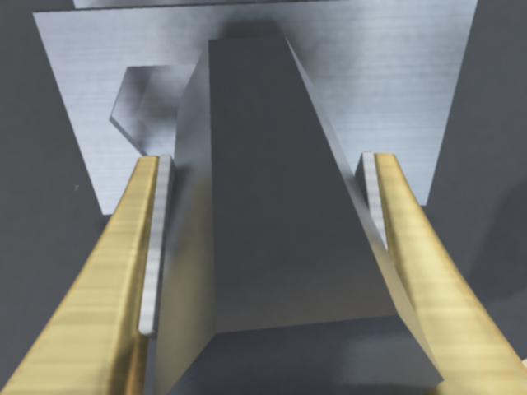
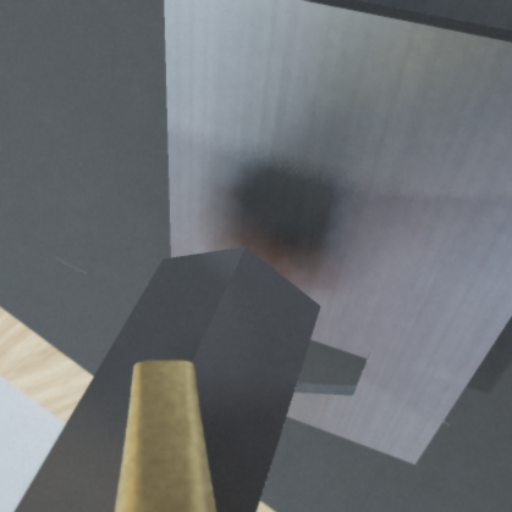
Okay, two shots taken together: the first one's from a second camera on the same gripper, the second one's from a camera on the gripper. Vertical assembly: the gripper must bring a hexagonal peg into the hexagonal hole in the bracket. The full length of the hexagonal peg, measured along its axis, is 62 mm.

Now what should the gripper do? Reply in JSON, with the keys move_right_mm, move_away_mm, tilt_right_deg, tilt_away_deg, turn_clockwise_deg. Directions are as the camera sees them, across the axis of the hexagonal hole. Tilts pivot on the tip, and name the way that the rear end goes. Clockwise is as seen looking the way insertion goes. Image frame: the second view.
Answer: {"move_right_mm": 11.9, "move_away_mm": 18.4, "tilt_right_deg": -2, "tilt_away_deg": 6, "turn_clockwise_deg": -1}
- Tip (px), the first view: (249, 98)
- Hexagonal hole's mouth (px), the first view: (170, 118)
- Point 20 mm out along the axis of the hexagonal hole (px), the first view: (153, 163)
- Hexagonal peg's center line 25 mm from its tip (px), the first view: (261, 169)
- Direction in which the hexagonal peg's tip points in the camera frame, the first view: [-0.11, -0.65, 0.76]
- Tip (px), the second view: (234, 313)
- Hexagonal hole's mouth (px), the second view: (293, 351)
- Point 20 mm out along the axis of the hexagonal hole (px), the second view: (258, 440)
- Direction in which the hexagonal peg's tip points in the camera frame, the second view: [0.36, -0.66, 0.66]
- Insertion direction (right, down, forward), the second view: [0.41, -0.72, 0.57]
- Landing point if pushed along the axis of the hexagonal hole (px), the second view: (256, 268)
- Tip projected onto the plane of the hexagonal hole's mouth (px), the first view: (250, 78)
